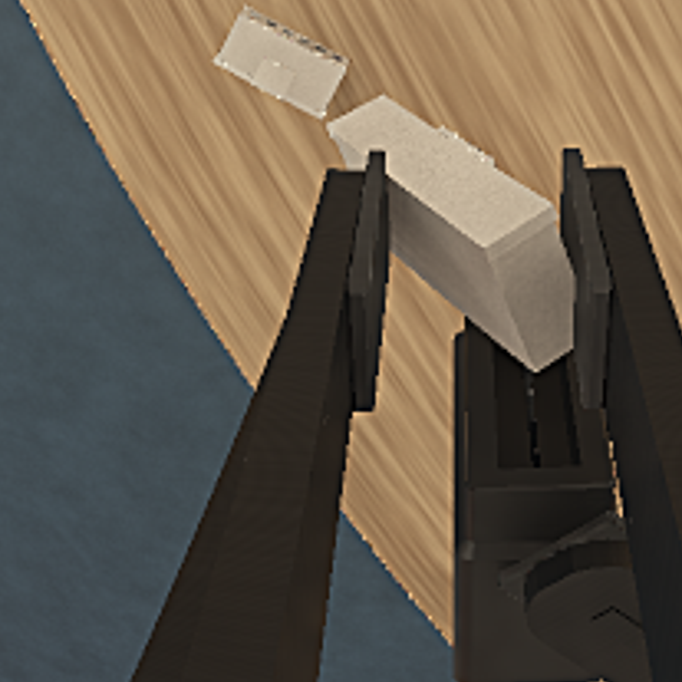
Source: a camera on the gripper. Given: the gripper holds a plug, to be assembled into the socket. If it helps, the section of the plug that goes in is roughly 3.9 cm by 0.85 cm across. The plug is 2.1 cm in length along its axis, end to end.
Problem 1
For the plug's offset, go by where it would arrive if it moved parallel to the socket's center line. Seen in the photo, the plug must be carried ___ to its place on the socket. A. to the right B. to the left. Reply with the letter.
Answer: A
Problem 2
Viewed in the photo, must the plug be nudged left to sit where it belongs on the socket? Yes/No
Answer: No
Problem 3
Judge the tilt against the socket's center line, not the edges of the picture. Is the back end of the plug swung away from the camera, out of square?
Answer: No
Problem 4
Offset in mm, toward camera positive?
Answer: -3.2 mm
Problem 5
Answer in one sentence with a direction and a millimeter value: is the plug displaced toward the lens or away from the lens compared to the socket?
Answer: It is displaced 3.2 mm away from the lens.
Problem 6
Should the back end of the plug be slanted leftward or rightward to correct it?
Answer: It should be slanted rightward.
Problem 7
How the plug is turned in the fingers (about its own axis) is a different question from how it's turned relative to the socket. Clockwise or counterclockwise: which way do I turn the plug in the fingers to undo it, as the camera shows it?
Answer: clockwise
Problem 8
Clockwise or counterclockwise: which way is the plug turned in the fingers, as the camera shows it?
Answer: counterclockwise
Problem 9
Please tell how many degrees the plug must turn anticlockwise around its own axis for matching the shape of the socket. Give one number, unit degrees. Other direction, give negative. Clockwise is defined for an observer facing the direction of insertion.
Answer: -30.1
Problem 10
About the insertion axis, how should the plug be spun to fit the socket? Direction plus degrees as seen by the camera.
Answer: CW 30.1°
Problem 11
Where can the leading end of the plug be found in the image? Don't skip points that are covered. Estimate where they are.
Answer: (477, 286)
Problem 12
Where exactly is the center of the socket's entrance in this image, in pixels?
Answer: (530, 369)
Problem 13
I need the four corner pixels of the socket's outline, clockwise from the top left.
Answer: (489, 289), (555, 287), (581, 466), (498, 469)
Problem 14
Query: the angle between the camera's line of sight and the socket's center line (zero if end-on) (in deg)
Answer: 52.6
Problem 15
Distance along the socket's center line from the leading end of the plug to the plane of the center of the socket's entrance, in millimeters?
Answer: 11.3 mm
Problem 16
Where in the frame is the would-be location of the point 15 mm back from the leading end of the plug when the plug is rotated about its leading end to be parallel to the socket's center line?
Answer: (478, 186)
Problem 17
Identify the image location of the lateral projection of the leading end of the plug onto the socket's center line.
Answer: (532, 300)
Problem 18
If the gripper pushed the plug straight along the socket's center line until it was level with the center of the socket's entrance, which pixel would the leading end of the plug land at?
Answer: (477, 354)
